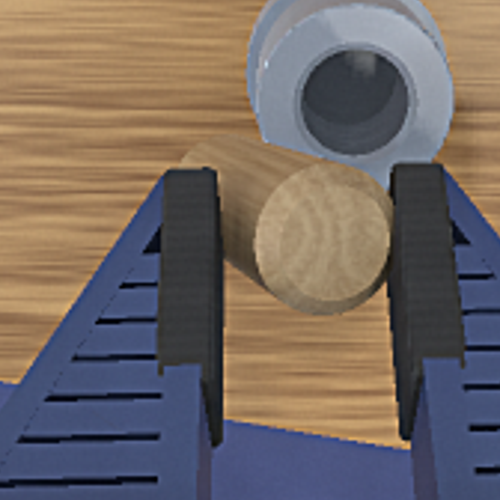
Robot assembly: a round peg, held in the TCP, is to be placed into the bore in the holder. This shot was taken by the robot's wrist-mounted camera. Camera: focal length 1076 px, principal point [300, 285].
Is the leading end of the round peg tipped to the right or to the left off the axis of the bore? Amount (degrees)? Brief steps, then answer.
Leading end at [225, 190]
30 mm back along its center line: [291, 222]
If it were straight, that would be at [213, 273]
The difference has a component of 81.0 px to the right
At about 8.9 px/mm, that's 81.0 / 8.9 = 9.1 mm
Its tail end leans asin(9.1 / 30) = 18° that way, so its leading end points to the left
So: left, 18°
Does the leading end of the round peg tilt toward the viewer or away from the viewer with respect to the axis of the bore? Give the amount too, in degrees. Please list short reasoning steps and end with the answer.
Leading end at [225, 190]
30 mm back along its center line: [291, 222]
If it were straight, that would be at [213, 273]
The difference has a component of 40.6 px toward the viewer
At about 8.3 px/mm, that's 40.6 / 8.3 = 4.9 mm
Its tail end leans asin(4.9 / 30) = 9° that way, so its leading end points away from the viewer
So: away, 9°
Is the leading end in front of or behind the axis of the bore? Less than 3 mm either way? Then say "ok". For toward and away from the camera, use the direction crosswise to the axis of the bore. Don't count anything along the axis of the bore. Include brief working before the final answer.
Leading end at [225, 190], bore at [355, 105]
Gap along the axis ≈ 19.2 mm
Pushed straight in, it lands at [230, 150]
Its miss has a component of 38.0 px away from the viewer
Scale that way ≈ 6.37 px/mm
Offset = 38.0 / 6.37 = 6.0 mm
So: behind
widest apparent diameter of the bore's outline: 110 px
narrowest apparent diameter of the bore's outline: 106 px
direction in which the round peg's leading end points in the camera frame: [-0.31, -0.20, 0.93]
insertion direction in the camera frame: [-0.02, -0.40, 0.92]
